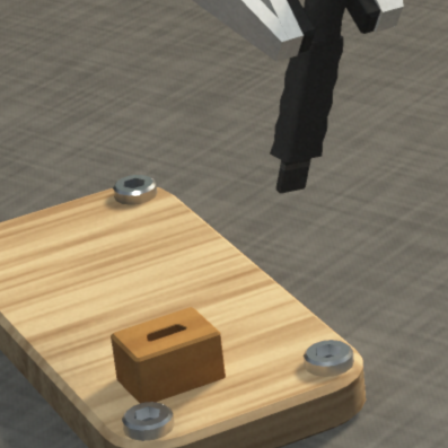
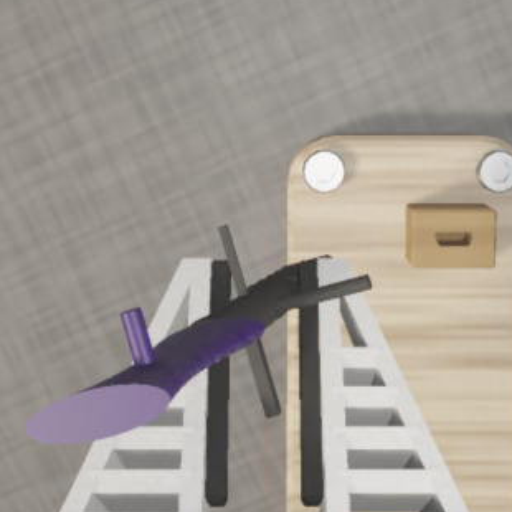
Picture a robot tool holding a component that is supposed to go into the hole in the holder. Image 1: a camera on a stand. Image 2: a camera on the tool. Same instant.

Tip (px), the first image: (289, 189)
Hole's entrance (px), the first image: (165, 332)
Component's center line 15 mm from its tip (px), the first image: (309, 86)
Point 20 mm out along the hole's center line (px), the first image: (147, 200)
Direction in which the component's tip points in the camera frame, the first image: [-0.18, 0.91, 0.38]
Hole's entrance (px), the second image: (454, 239)
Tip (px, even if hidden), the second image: (318, 268)
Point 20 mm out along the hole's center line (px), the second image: (483, 265)
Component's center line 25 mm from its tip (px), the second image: (267, 301)
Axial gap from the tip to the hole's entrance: 1.43 cm
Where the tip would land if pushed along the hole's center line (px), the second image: (312, 249)
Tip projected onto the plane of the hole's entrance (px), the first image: (298, 281)
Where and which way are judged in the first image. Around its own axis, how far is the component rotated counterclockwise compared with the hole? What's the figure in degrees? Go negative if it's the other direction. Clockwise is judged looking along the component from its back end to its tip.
17.6
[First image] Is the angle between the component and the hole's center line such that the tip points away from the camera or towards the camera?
Towards
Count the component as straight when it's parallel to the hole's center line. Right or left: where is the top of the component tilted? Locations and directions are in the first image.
right
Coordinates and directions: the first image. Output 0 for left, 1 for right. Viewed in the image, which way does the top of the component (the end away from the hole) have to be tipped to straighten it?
0
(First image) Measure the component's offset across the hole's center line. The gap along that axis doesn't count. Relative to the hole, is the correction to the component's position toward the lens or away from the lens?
Toward the lens
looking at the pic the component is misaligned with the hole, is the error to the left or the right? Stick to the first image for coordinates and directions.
to the right
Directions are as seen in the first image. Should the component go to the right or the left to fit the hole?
It should go to the left.
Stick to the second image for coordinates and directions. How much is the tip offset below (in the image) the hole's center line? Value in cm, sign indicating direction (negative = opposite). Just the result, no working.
0.15
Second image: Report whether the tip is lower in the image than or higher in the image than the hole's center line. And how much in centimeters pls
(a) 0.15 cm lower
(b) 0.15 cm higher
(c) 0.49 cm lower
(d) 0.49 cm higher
a
